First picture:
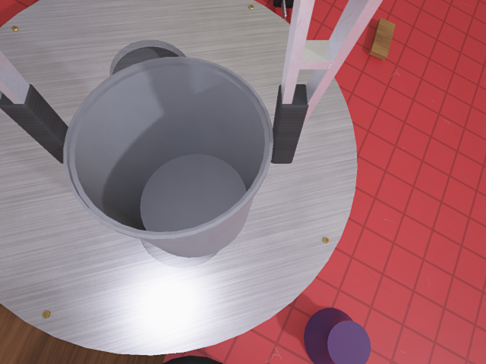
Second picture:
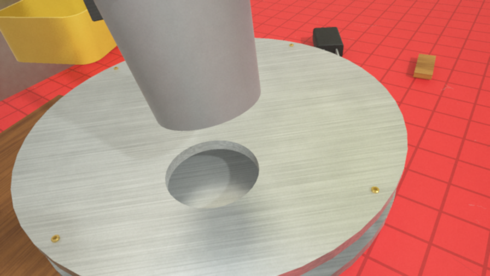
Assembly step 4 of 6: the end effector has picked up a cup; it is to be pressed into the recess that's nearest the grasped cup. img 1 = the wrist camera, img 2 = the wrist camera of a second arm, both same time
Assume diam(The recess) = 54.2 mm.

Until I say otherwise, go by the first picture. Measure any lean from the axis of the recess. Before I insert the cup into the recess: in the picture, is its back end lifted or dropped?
Lifted
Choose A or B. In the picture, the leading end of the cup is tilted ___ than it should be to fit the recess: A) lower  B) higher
A
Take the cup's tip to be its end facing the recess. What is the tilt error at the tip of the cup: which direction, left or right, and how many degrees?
Right, 9°
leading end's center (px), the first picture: (194, 202)
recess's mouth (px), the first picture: (184, 221)
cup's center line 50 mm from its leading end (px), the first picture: (174, 151)
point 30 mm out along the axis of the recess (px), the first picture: (184, 210)
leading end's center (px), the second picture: (208, 101)
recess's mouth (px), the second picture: (212, 170)
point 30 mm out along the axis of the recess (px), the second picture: (204, 129)
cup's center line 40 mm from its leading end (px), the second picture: (182, 17)
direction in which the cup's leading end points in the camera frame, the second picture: [0.22, 0.82, 0.52]
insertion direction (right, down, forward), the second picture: [0.08, 0.76, 0.64]
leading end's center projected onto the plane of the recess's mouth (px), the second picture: (220, 170)
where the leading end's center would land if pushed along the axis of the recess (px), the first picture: (192, 220)
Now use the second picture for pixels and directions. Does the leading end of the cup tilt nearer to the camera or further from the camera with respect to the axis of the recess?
nearer
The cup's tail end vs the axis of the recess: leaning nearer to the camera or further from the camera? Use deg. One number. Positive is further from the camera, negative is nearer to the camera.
9
